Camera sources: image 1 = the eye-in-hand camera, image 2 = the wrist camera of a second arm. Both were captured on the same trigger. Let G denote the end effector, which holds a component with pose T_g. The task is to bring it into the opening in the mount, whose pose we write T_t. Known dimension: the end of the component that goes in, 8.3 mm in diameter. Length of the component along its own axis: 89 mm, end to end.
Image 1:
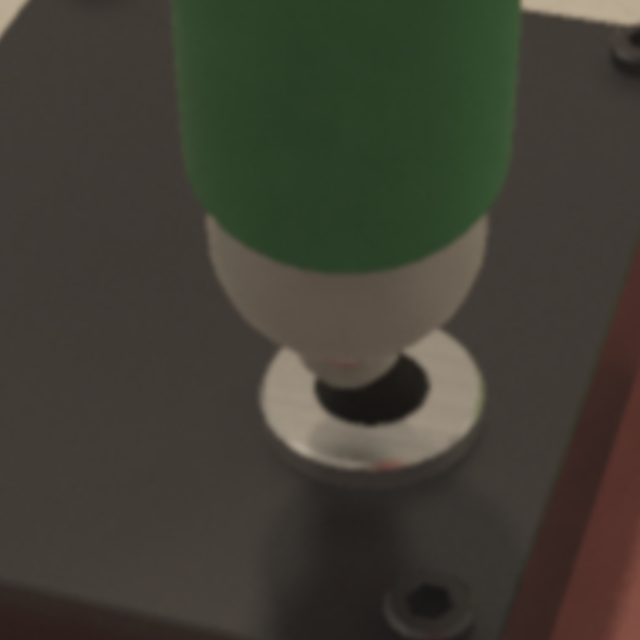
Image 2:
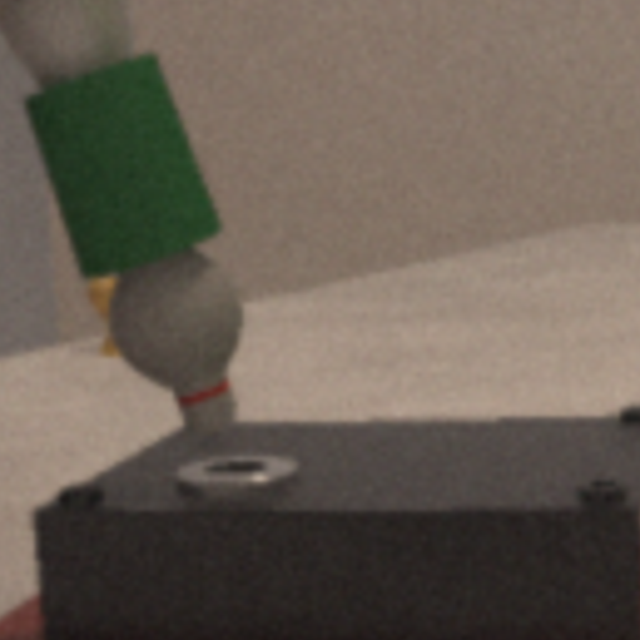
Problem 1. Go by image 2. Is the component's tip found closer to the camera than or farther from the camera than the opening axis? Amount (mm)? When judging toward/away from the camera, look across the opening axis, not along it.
2 mm farther
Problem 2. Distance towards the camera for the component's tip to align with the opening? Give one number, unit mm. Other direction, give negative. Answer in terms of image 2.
2
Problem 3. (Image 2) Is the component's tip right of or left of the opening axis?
left
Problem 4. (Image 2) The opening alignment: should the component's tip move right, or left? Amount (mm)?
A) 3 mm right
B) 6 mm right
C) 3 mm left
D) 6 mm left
A
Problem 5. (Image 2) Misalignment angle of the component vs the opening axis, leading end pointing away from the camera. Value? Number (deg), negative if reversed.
1
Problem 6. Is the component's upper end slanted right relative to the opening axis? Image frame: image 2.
no
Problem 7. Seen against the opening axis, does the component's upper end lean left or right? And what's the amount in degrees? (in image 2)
16° left
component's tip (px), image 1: (347, 354)
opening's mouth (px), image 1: (371, 386)
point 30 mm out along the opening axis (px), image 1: (363, 72)
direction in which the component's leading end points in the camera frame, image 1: [0.00, 0.46, 0.89]
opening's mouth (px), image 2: (236, 468)
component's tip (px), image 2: (215, 427)
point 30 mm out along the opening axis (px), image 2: (222, 262)
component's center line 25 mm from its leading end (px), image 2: (157, 267)
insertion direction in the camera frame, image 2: [0.07, 0.99, 0.08]
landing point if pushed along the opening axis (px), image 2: (218, 467)
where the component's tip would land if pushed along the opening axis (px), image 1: (349, 408)
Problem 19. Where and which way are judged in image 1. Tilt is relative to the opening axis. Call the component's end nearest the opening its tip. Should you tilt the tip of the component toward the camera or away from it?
toward
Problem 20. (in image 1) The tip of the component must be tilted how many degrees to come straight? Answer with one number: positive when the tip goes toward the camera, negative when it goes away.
+16°
